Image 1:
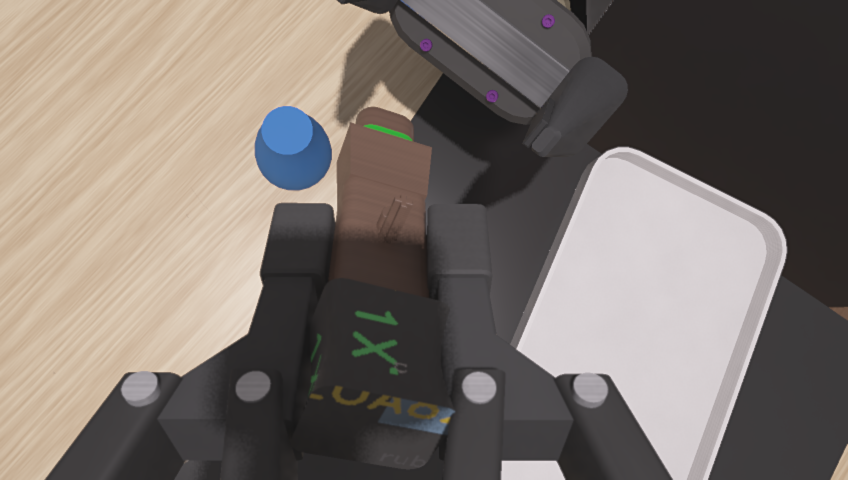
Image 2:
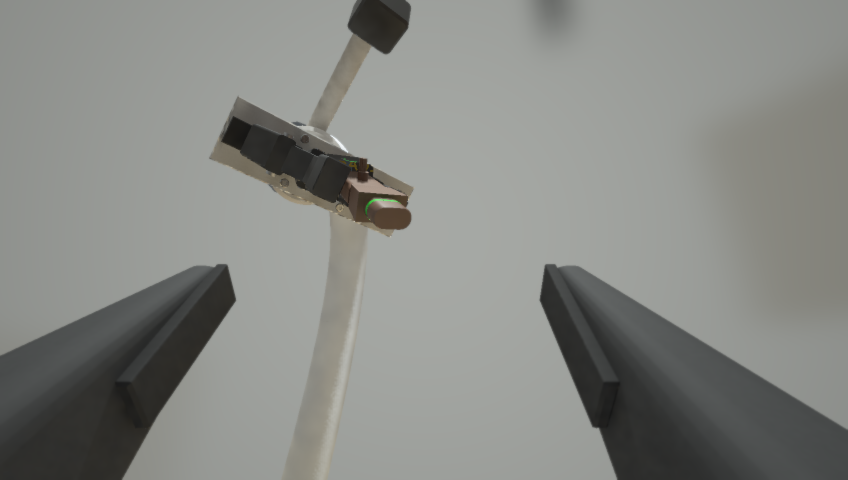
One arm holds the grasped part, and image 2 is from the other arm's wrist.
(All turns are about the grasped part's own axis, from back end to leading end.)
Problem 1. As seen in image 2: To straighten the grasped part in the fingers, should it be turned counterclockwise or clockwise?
Clockwise
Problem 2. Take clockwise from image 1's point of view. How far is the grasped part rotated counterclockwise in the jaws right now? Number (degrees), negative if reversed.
-20
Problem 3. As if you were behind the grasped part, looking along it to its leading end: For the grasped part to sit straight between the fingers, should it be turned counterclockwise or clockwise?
Counterclockwise
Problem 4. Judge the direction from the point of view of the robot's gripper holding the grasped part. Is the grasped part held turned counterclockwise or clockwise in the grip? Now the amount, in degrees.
Clockwise, 20 degrees
